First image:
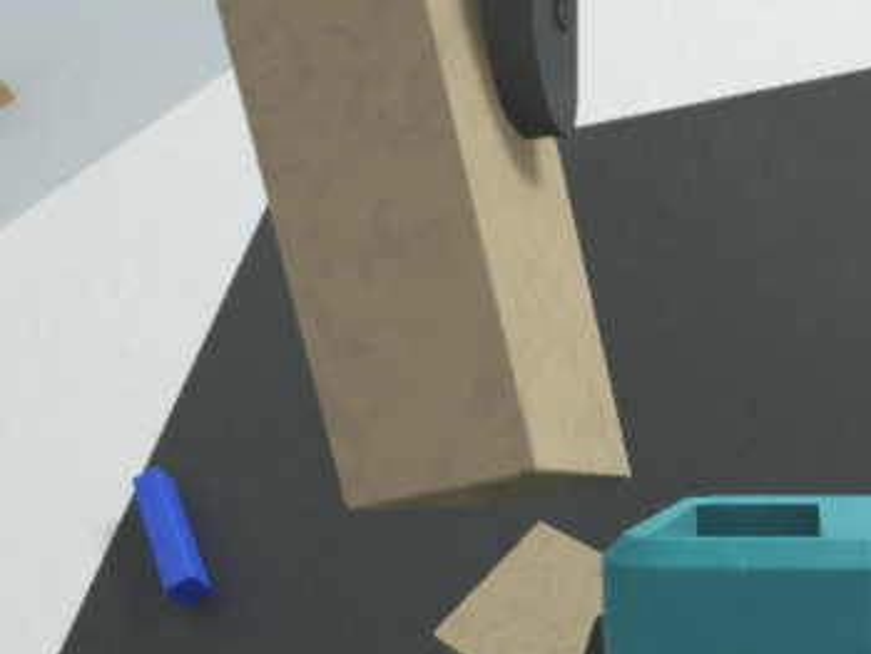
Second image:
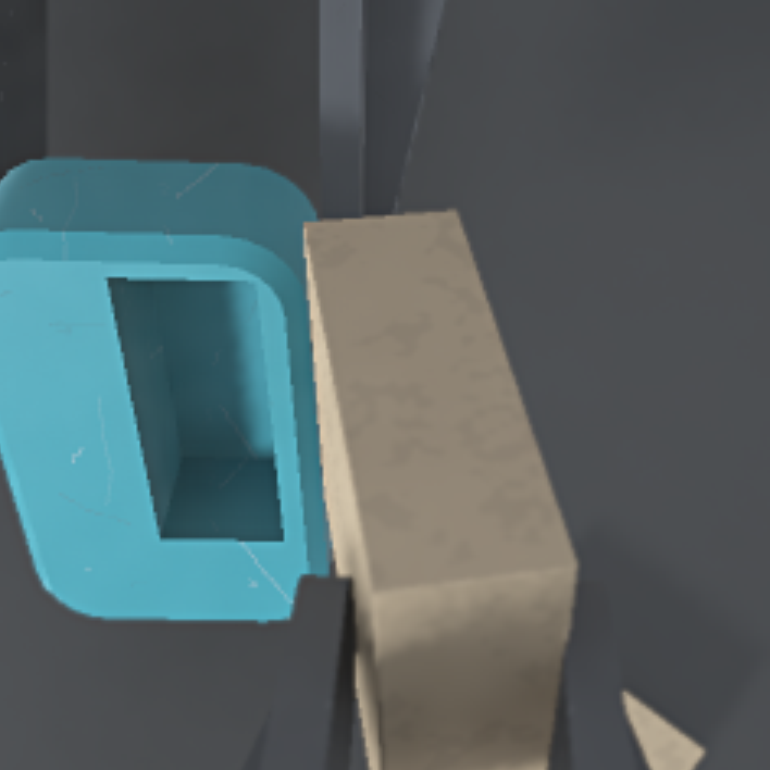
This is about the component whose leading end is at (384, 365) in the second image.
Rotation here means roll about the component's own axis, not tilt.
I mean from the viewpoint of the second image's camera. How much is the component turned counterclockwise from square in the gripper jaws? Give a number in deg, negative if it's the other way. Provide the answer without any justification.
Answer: 0
